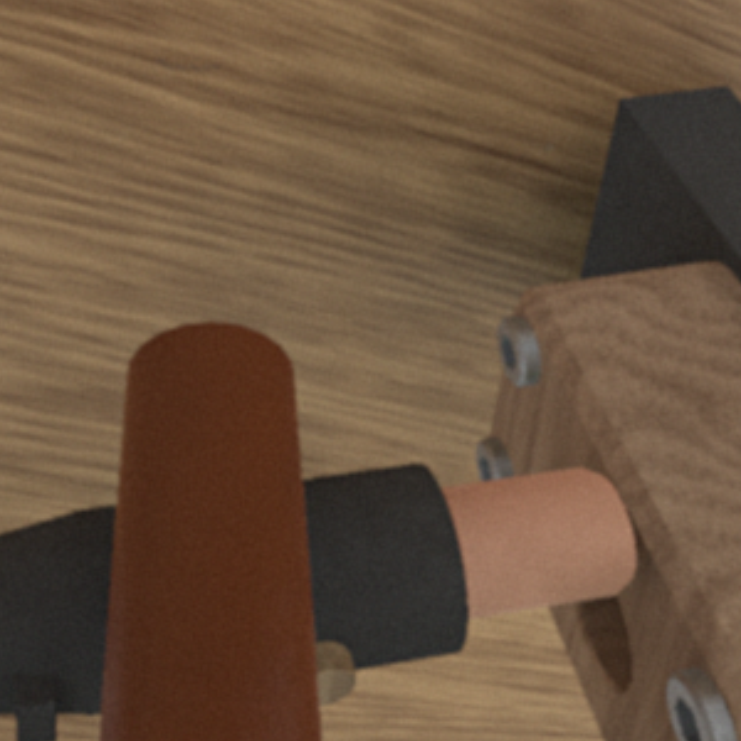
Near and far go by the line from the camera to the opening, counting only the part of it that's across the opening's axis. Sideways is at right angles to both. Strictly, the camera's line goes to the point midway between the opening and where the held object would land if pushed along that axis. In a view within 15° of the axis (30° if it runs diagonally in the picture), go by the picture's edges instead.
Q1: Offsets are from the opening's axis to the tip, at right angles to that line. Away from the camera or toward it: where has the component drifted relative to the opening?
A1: Toward it

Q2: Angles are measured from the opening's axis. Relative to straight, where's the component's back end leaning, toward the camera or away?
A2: It's leaning toward the camera.

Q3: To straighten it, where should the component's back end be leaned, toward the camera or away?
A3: It should be leaned away from the camera.

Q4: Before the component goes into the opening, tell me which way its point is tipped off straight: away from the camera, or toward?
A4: Away

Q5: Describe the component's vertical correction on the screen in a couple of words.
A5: Move it down

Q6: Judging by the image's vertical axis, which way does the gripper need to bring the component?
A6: Down

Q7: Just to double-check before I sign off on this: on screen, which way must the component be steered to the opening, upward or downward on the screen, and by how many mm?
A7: Downward, 6.4 mm
